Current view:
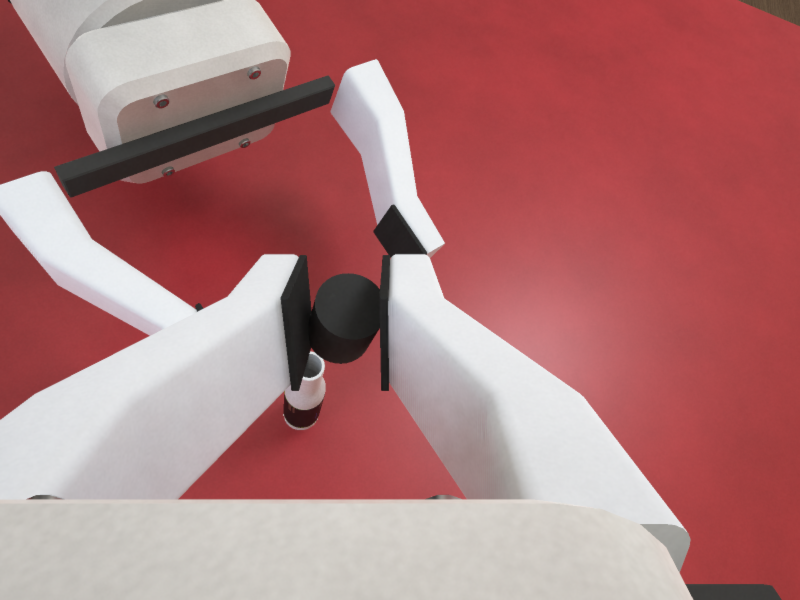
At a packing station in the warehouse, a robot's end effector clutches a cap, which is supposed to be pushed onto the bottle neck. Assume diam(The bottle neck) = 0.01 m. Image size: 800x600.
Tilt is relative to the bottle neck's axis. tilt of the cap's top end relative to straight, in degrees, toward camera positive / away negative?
+2°
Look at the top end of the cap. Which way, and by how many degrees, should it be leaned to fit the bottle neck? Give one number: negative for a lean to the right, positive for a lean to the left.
+3°
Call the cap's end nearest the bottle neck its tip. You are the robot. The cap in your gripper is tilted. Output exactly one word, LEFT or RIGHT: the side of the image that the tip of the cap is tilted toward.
LEFT
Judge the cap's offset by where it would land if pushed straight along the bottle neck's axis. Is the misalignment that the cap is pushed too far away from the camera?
No
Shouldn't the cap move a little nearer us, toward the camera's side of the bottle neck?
No
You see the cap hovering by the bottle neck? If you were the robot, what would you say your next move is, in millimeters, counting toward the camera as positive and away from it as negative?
-4.3 mm
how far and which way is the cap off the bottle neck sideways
6.3 mm right
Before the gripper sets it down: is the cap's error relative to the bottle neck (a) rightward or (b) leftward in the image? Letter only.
a
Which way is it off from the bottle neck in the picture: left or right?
Right
